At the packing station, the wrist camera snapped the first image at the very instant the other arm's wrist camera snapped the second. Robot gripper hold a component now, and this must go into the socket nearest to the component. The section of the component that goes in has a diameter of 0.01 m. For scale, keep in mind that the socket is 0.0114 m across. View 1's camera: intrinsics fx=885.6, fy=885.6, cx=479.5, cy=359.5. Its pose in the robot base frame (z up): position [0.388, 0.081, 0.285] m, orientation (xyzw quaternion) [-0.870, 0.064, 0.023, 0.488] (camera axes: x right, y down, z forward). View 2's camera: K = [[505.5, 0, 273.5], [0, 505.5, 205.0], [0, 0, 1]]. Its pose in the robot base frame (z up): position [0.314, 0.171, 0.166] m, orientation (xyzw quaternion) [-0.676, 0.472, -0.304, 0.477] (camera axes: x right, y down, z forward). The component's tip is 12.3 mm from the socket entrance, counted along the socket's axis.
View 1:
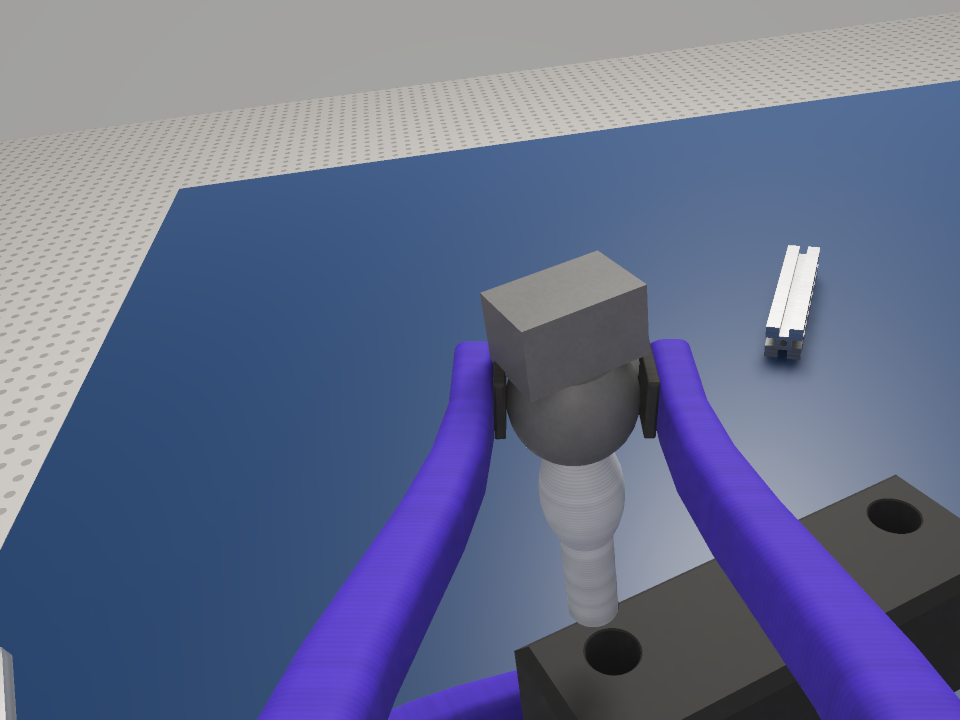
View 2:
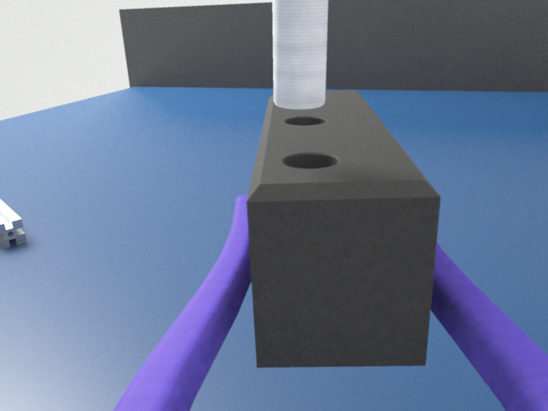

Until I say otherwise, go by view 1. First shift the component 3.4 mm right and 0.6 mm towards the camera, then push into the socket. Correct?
No. Tilt the component's tail end 3 degrees away from the camera, pivoting on its tip. Then make that move, and guide it straight in.

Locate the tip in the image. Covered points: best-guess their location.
[593, 607]

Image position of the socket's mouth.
[612, 651]

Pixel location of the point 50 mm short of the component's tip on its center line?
[573, 410]

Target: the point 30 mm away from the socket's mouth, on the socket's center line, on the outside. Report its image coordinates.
[607, 543]

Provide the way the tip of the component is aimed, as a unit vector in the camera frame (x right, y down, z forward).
[0.14, 0.82, 0.56]

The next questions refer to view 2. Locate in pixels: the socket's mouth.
[310, 160]

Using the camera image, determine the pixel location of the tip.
[299, 103]

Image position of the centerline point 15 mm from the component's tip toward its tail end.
[300, 21]

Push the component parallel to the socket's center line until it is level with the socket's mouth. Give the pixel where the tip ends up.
[300, 164]

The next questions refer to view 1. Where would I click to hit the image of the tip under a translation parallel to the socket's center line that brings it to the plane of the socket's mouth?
[595, 649]

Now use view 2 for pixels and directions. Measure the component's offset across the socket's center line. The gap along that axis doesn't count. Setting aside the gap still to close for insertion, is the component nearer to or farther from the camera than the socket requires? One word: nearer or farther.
nearer

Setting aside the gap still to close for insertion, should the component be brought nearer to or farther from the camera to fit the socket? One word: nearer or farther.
farther

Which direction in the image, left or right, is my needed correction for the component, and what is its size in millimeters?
Right, 2.1 mm
